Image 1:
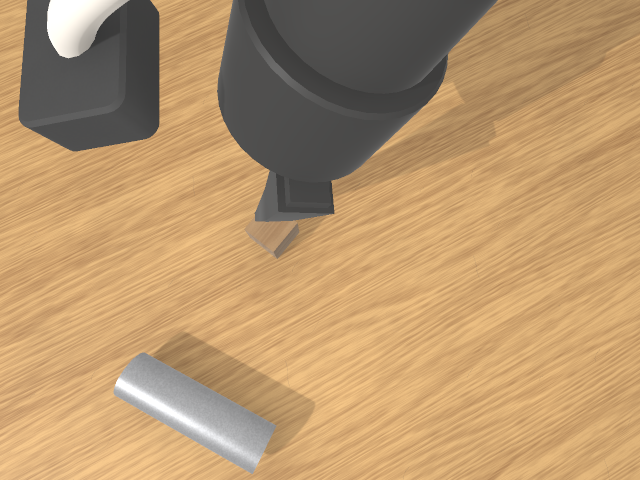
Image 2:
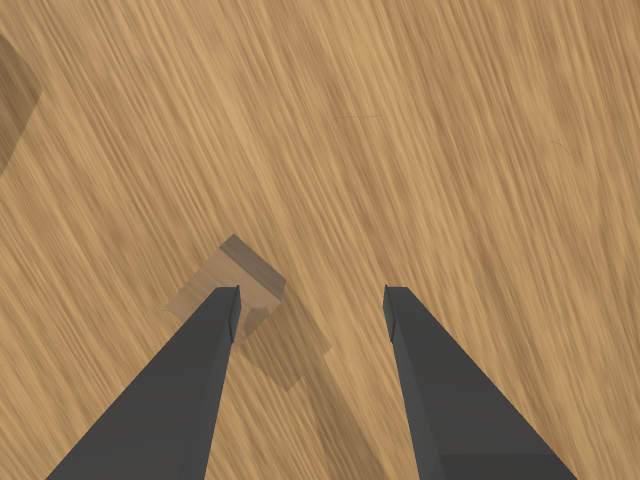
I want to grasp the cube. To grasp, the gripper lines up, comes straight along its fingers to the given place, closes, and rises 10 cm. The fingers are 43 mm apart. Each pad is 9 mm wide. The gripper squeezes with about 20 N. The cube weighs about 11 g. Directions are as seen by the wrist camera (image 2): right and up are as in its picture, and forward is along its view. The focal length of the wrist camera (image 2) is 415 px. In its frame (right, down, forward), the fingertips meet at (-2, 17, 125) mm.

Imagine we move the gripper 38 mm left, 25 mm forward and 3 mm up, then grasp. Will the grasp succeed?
No

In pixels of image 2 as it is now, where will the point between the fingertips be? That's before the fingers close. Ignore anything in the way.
(209, 278)

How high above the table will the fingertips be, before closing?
9 mm
